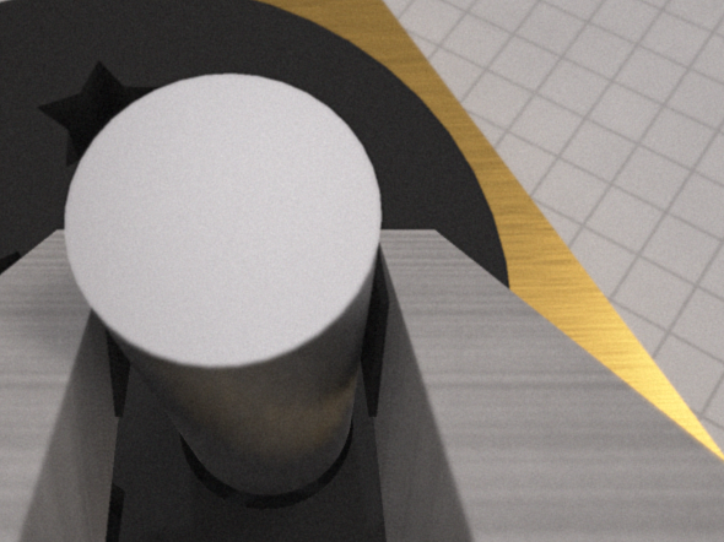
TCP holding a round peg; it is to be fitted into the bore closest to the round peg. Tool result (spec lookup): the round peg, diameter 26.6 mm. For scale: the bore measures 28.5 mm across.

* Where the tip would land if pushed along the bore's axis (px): (268, 422)
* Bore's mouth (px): (265, 423)
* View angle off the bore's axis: 20°
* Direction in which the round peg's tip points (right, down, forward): [0.07, 0.32, 0.95]
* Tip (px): (267, 410)
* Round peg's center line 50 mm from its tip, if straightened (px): (248, 257)
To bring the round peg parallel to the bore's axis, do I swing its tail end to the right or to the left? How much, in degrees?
Right, 1°
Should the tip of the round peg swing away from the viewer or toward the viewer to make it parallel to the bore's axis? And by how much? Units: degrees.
Toward, 8°
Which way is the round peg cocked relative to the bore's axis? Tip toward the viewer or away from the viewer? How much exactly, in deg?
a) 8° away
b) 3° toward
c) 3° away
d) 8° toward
a
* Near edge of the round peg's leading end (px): (278, 494)
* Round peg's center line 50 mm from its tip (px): (244, 314)
